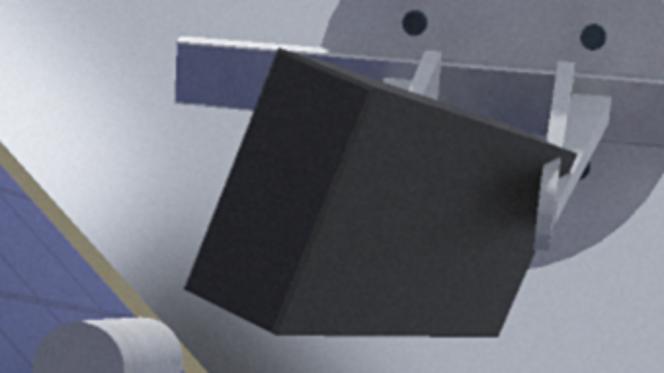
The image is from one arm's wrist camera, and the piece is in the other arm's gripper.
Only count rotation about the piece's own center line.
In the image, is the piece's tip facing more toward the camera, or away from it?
Toward
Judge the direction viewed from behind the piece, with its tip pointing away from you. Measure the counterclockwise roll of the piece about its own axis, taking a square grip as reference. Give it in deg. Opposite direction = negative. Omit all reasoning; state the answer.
18
